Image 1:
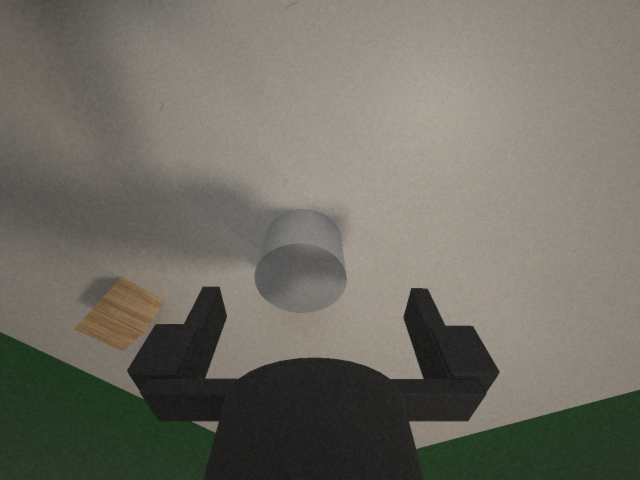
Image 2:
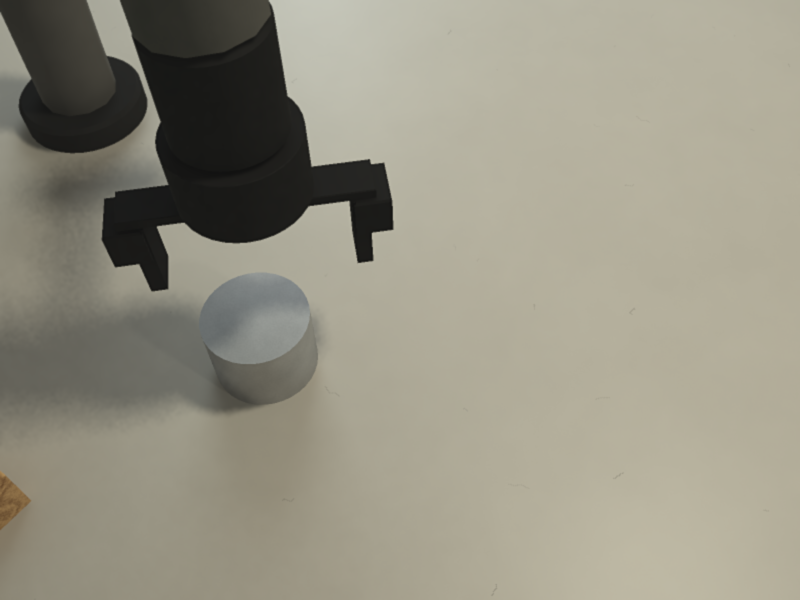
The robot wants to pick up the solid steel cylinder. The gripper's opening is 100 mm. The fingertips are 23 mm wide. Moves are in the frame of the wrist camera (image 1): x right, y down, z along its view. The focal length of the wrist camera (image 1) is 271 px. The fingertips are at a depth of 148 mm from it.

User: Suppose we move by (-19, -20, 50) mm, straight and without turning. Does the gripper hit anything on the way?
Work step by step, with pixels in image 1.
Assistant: Path of the gripper's tip: (315, 302) to (290, 260)
Height above the table: 78 mm to 26 mm
Nothing is in the way.
Answer: No.
